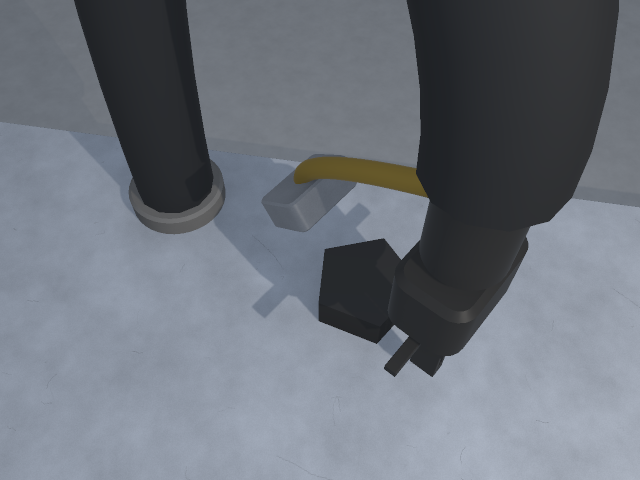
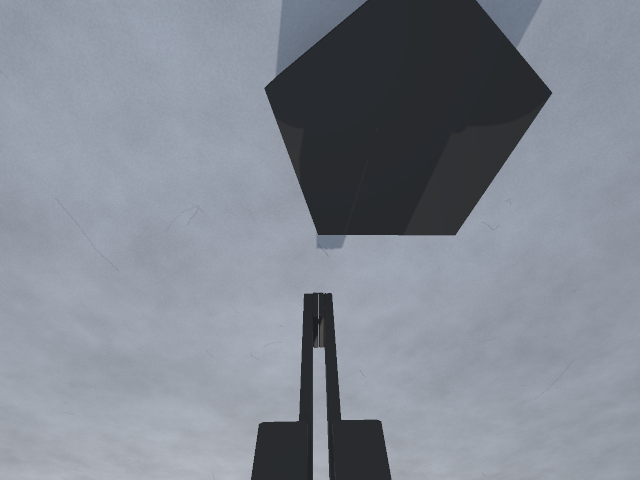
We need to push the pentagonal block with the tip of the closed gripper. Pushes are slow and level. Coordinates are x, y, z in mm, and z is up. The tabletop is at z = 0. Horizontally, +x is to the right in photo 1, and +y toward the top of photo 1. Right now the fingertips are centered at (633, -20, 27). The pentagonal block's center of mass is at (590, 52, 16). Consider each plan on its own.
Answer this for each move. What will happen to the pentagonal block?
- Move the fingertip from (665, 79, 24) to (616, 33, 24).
It slides, and turns clockwise by about 30° (seen from above).
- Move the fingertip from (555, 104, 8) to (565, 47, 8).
It slides, and turns counterclockwise by about 40° (seen from above).
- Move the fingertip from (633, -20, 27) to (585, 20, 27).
It slides, and turns clockwise by about 20° (seen from above).
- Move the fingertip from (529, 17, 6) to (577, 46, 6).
It slides along with almost no turn.
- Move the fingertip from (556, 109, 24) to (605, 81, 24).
It slides, and turns clockwise by about 30° (seen from above).
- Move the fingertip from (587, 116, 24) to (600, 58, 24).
It slides, and turns clockwise by about 25° (seen from above).
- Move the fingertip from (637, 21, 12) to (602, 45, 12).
It slides along with almost no turn.
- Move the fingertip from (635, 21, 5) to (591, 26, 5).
It slides, and turns clockwise by about 25° (seen from above).
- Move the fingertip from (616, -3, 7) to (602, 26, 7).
It slides along with almost no turn.
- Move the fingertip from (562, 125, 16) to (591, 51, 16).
It slides along with almost no turn.
